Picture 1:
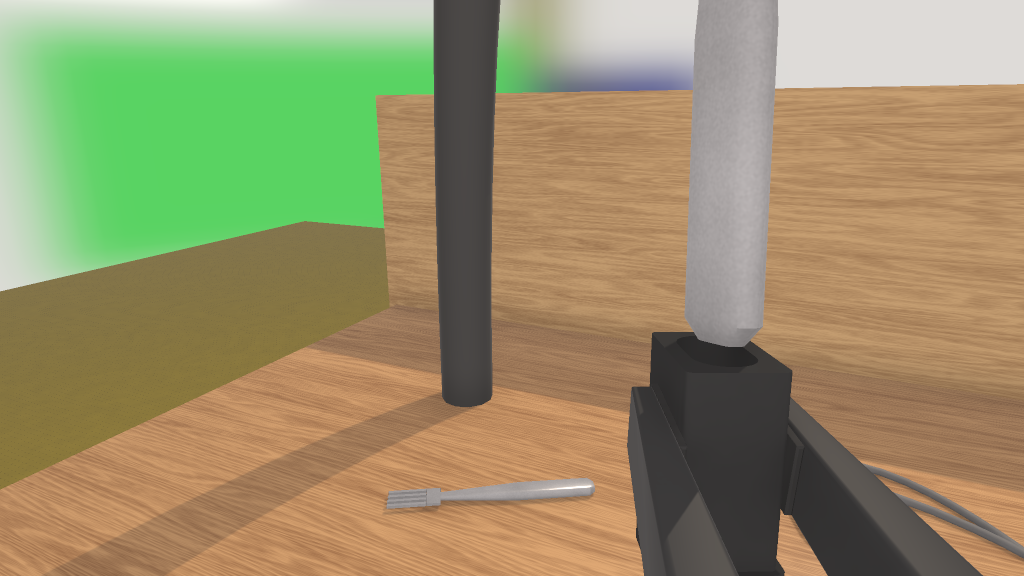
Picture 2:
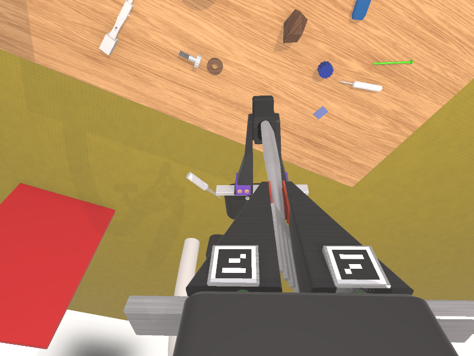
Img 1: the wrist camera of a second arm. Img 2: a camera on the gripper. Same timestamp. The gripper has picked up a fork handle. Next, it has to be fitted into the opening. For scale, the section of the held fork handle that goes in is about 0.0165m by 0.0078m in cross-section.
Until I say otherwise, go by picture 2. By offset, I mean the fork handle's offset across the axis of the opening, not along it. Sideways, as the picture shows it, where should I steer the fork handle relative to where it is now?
Further left
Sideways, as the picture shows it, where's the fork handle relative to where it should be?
Too far right
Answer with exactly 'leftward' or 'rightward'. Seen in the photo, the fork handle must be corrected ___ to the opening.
leftward
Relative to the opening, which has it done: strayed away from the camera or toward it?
toward
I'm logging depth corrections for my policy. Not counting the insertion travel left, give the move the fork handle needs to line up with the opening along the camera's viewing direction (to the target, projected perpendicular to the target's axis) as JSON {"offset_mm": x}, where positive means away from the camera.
{"offset_mm": 3}
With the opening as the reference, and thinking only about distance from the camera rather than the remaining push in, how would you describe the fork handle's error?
Closer to the camera than the target
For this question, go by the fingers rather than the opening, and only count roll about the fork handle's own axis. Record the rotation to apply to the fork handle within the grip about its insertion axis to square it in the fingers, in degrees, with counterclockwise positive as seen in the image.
-27°
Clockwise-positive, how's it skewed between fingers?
-27°
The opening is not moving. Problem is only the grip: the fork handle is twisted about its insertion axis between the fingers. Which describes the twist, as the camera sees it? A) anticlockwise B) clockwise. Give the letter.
A
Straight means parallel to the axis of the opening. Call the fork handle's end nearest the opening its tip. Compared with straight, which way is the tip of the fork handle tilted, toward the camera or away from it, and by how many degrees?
Away from the camera, 4°
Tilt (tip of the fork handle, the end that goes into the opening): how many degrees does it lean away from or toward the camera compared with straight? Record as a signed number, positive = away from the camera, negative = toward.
4°
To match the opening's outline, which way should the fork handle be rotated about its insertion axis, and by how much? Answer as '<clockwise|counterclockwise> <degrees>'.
clockwise 27
